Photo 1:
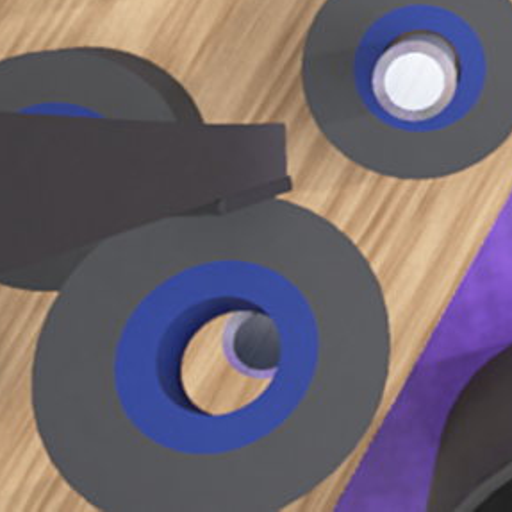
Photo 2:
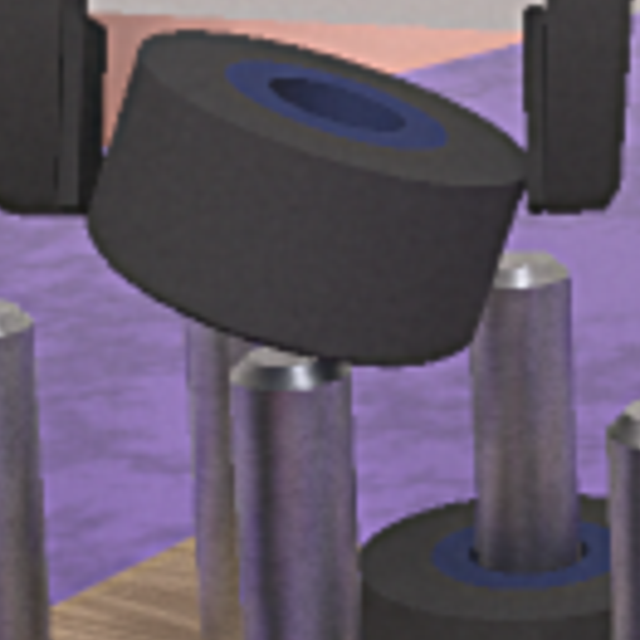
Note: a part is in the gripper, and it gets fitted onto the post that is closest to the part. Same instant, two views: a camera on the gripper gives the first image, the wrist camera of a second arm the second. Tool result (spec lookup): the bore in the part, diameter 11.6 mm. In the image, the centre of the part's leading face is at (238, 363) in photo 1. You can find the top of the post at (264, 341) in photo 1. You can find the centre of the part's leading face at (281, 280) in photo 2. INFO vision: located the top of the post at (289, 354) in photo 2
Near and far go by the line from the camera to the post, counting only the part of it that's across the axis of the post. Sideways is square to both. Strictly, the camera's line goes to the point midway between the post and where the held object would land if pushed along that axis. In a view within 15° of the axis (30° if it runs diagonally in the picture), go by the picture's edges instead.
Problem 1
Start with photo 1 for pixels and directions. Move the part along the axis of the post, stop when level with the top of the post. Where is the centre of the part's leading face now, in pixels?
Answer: (246, 348)
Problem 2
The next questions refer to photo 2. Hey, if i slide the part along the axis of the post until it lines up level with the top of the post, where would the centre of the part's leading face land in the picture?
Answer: (284, 348)
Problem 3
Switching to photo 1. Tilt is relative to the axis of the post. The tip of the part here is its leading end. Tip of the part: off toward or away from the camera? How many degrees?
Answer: Away, 19°
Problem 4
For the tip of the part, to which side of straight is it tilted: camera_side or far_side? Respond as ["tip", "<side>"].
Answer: ["tip", "far_side"]
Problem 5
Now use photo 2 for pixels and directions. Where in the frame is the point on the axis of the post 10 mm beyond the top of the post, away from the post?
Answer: (283, 234)
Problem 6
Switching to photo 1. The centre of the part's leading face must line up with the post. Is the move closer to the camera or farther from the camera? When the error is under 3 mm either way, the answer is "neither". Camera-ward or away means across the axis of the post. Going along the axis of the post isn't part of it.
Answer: neither
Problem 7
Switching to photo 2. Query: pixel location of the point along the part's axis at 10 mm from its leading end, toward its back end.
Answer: (316, 168)
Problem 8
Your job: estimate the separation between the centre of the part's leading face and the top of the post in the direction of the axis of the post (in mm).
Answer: 6
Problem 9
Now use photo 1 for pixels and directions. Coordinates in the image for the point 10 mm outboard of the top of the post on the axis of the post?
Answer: (249, 368)
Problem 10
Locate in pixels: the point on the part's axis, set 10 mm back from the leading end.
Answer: (226, 358)
